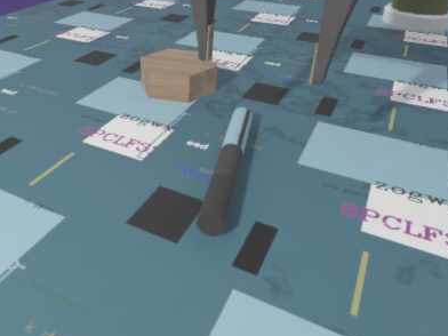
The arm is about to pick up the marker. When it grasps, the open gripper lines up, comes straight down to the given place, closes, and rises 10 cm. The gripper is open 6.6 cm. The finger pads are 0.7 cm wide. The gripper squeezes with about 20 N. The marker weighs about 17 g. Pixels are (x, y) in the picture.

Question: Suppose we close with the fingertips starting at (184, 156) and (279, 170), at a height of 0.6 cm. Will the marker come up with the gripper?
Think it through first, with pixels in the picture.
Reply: Way in: clear.
The fingers overlap it by 1.0 cm from their tips.
Width at the pads: 1.5 cm
Once gripped, the pads press on it head-on.
Weight: about 17 g
Center of mass: (229, 160), 0.0 cm horizontally from the middle of where it's gripped
The pads can hold that.
Answer: Yes
